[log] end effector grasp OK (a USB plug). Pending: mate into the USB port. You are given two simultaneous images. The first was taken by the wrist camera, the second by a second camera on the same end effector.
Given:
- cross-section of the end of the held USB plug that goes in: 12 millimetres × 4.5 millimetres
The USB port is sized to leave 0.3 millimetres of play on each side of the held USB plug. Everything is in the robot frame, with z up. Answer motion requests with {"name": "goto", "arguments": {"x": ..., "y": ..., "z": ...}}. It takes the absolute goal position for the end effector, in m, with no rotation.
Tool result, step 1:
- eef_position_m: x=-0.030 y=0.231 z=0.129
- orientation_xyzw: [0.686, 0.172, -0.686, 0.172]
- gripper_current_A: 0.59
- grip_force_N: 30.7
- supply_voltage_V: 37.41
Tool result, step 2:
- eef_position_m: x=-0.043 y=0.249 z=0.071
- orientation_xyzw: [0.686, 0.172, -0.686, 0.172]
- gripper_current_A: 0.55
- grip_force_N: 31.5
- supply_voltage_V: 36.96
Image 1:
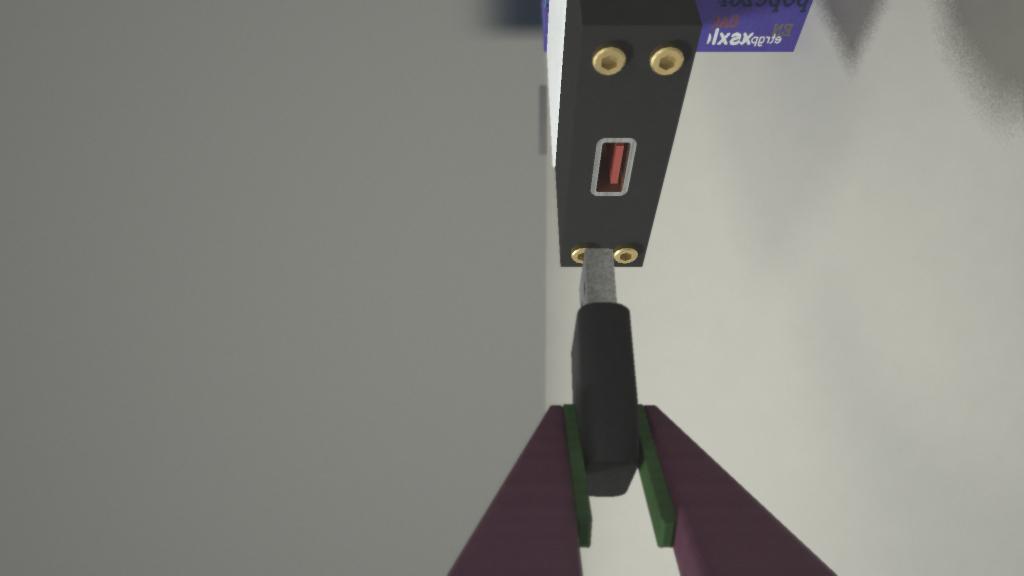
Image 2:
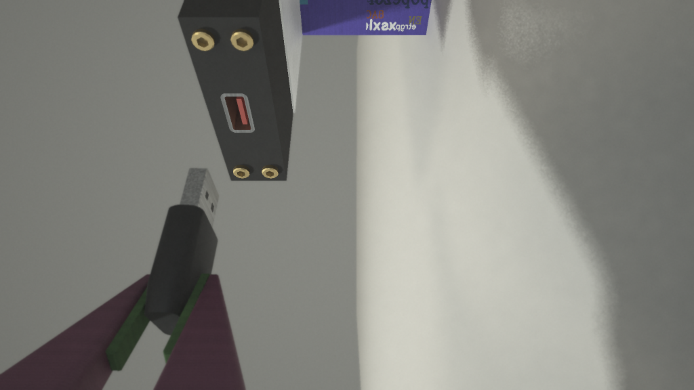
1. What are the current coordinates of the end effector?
x=-0.043 y=0.249 z=0.071
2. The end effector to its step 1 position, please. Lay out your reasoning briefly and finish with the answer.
Now at x=-0.043 y=0.249 z=0.071
Move by x=0.013 y=-0.018 z=0.058
x: -0.043 + 0.013 = -0.030
y: 0.249 - 0.018 = 0.231
z: 0.071 + 0.058 = 0.129
Final answer: {"name": "goto", "arguments": {"x": -0.030, "y": 0.231, "z": 0.129}}
